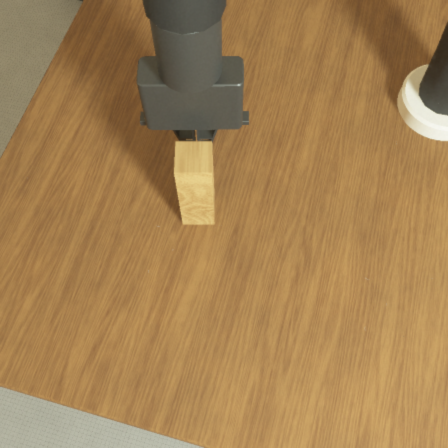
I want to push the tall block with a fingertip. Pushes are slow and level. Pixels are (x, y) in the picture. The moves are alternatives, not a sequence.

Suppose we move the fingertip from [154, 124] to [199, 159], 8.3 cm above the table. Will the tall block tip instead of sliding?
Yes.

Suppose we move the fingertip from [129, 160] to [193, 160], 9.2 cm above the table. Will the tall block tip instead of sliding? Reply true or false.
true
